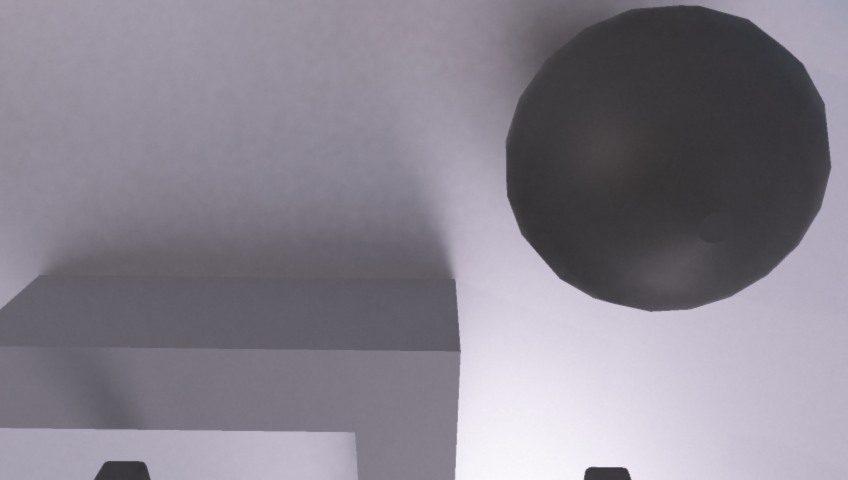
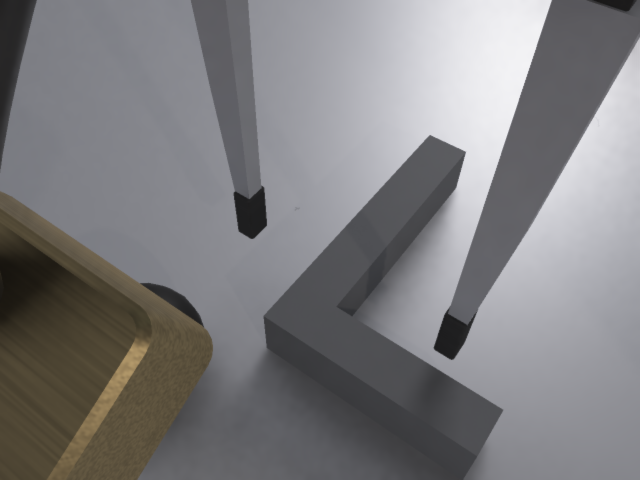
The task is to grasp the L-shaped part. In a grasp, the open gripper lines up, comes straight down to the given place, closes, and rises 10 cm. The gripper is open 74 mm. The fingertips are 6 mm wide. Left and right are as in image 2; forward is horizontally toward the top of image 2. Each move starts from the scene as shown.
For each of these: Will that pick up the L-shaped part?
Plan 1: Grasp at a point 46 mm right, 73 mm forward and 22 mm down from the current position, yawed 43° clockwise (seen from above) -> No.
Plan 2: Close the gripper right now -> No.
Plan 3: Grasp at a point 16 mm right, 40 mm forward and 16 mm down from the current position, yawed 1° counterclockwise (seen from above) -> Yes.
